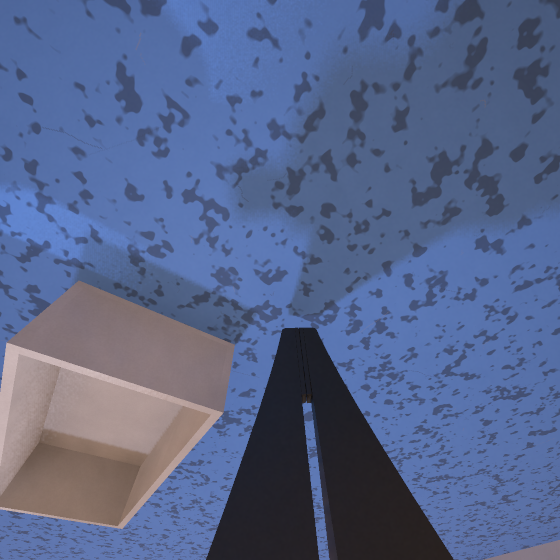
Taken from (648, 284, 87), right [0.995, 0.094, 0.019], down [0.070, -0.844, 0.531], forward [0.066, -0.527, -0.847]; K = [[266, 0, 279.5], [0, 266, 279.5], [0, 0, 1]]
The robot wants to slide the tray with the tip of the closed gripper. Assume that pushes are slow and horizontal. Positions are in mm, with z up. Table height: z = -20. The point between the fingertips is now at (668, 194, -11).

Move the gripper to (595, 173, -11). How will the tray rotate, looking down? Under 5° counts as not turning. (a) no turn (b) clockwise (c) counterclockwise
c

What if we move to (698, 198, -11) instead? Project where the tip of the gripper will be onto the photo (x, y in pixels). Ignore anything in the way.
(360, 328)
